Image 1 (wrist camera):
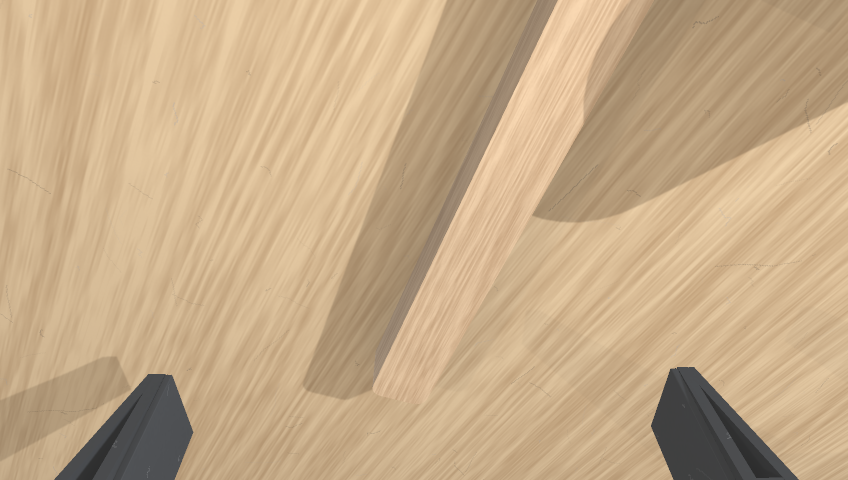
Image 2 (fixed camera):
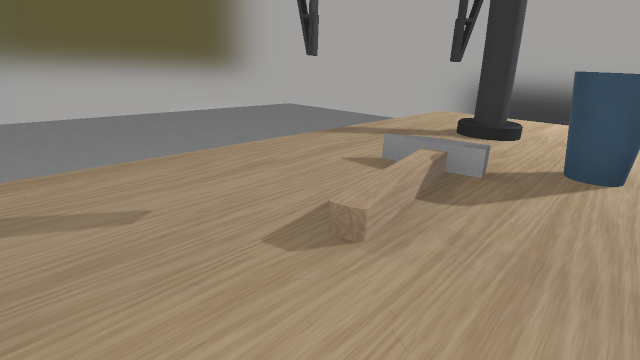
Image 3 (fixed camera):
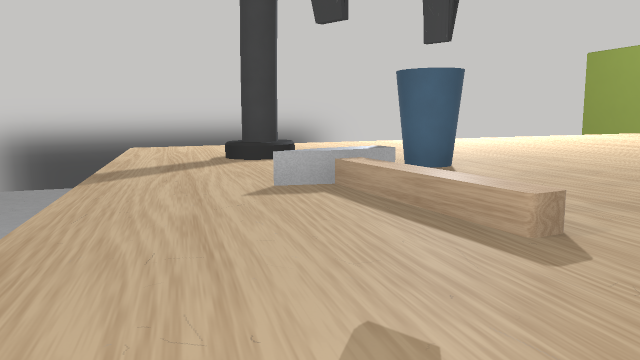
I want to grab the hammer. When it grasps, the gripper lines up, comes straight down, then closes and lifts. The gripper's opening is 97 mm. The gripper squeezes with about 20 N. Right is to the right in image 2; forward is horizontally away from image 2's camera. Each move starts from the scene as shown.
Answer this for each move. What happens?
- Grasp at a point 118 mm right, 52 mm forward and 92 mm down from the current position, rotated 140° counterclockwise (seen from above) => A finger hits the hammer on the way in.
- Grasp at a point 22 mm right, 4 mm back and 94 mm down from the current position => It swings in the fingers, since they grip too far from its center of mass.
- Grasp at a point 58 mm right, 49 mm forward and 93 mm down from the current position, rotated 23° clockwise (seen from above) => It's held firmly, and lifts cleanly.
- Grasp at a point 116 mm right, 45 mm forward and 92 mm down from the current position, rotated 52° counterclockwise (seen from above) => It slips out as the fingers close.
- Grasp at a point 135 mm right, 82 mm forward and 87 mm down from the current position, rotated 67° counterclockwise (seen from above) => It slips out as the fingers close.
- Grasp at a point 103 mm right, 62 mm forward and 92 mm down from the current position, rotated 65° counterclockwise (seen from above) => It's held firmly, and lifts cleanly.
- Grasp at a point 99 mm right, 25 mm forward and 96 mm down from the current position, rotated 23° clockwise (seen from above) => A finger hits the hammer on the way in.
